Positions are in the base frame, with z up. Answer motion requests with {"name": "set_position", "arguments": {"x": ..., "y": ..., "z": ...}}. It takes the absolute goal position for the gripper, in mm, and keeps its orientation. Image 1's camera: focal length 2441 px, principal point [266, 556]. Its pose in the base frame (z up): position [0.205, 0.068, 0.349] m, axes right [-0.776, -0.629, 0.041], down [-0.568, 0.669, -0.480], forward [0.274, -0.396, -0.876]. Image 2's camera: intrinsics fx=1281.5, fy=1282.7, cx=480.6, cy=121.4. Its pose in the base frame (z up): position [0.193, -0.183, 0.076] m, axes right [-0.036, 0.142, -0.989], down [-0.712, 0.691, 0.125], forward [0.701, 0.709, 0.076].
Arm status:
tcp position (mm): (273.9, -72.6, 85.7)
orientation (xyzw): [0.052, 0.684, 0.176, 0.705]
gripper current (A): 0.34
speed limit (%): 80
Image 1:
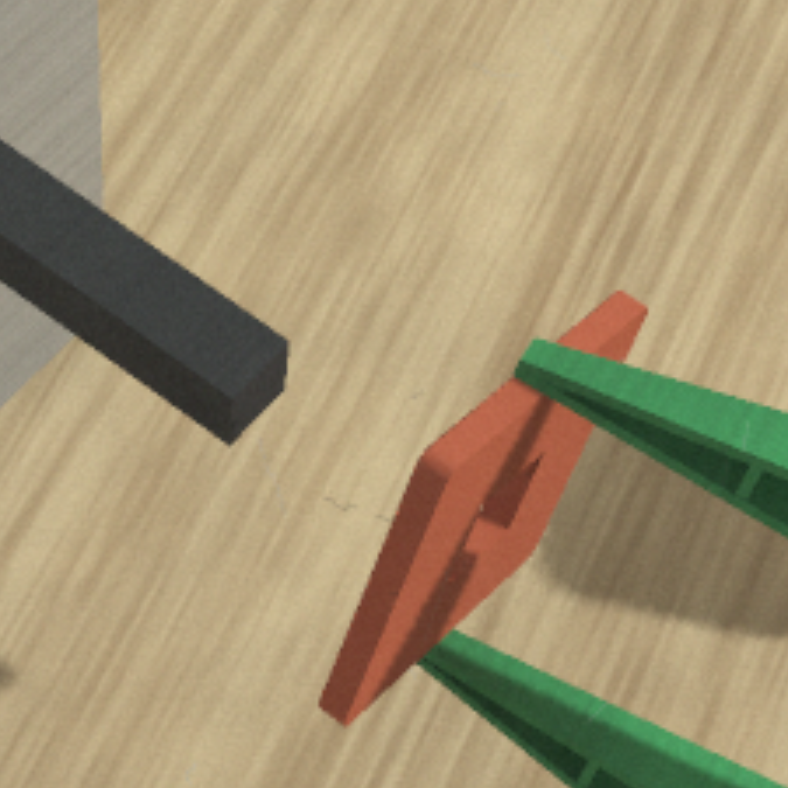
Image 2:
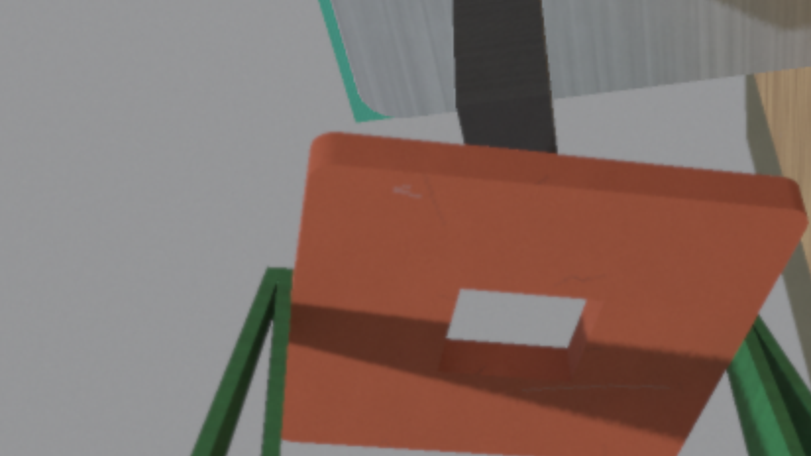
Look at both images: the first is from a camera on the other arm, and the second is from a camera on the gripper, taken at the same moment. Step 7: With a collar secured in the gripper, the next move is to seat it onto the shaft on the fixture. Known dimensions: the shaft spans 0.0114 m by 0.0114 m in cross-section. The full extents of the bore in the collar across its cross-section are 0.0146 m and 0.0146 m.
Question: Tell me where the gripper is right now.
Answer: (273.9, -72.6, 85.7)
